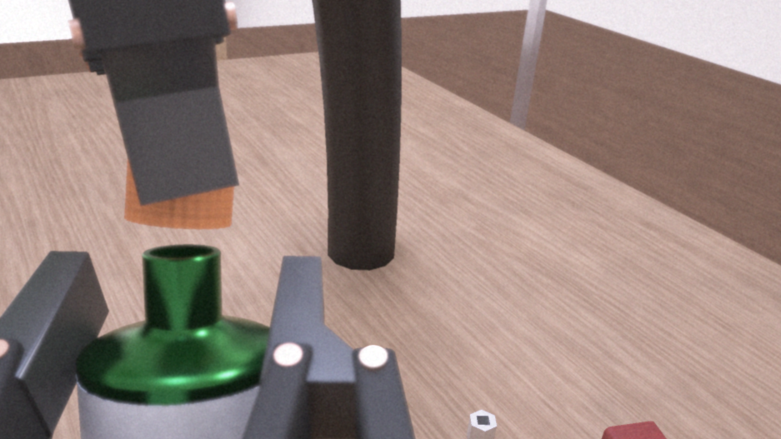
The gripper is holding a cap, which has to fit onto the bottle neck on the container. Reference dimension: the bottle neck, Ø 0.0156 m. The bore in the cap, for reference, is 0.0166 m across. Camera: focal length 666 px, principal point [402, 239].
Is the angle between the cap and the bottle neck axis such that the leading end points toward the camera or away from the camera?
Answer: toward
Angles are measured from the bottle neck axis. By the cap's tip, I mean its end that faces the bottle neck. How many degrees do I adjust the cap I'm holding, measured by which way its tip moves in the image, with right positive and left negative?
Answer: 5.4°
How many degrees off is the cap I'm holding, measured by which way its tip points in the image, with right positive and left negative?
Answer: -5.4°
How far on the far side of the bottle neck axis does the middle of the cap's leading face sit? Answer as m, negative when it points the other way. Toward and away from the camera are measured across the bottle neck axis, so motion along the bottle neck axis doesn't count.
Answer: 0.0083
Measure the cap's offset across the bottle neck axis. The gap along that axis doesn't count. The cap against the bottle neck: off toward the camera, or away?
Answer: away
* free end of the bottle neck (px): [181, 251]
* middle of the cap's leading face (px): [179, 221]
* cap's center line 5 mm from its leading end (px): [180, 198]
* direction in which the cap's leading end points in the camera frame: [-0.11, 0.98, 0.14]
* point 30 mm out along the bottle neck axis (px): [176, 104]
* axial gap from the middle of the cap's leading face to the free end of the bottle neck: 0.0050 m
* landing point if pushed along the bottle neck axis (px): [179, 243]
